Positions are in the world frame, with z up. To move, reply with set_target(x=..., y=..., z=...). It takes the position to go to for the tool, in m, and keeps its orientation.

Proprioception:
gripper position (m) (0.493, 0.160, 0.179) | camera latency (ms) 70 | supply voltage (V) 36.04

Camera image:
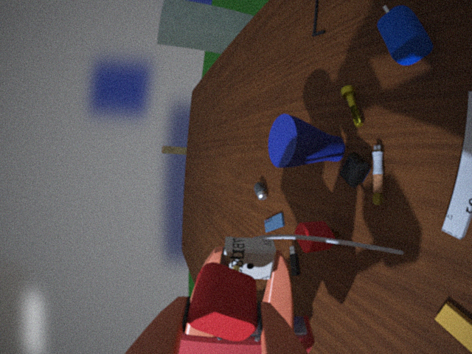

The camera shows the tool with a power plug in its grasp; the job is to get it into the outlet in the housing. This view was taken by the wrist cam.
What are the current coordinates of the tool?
(0.493, 0.160, 0.179)
